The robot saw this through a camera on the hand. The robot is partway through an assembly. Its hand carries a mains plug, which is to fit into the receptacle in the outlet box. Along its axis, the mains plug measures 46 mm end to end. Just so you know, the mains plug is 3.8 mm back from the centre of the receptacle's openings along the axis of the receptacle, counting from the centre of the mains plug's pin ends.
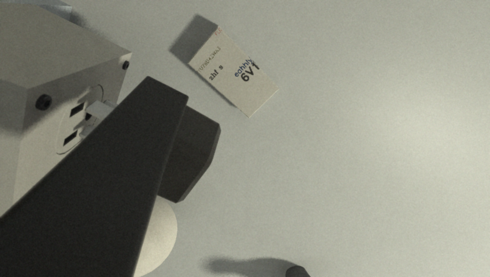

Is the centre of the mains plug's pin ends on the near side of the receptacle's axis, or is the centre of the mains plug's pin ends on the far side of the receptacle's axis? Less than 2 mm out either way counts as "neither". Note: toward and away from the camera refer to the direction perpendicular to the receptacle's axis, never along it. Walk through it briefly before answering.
Leading end at (95, 111), receptacle at (81, 118)
Gap along the axis ≈ 3.8 mm
Pushed straight in, it lands at (84, 106)
Its miss has a component of 3.0 px to the near side
Scale that way ≈ 1.02 px/mm
Offset = 3.0 / 1.02 = 2.9 mm
So: near side

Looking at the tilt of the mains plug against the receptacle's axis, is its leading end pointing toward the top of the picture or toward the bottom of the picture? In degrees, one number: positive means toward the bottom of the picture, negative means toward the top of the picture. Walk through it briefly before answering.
Leading end at (95, 111)
30 mm back along its center line: (168, 147)
If it were straight, that would be at (171, 142)
The difference has a component of 6.2 px toward the bottom of the picture
At about 2.44 px/mm, that's 6.2 / 2.44 = 2.5 mm
Its back end leans asin(2.5 / 30) = 5° that way, so its leading end points toward the top of the picture
So: -5

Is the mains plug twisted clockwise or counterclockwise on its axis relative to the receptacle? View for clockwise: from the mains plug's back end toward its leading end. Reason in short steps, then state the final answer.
Across its leading end, its midline runs from (91, 123) to (99, 97)
Matched to the receptacle, that would run from (89, 125) to (101, 95)
So it's rolled about 11° counterclockwise
So: counterclockwise

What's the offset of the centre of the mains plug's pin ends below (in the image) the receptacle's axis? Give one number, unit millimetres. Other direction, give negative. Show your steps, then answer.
Leading end at (95, 111), receptacle at (81, 118)
Gap along the axis ≈ 3.8 mm
Pushed straight in, it lands at (84, 106)
Its miss has a component of 12.1 px toward the top of the picture
Scale that way ≈ 2.67 px/mm
Offset = 12.1 / 2.67 = 4.5 mm
So: -4.5

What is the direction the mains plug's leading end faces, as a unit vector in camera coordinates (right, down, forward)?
[-0.84, -0.48, -0.26]

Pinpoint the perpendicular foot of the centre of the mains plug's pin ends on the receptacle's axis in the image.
(92, 122)

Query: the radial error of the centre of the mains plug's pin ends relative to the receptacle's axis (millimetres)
5.4
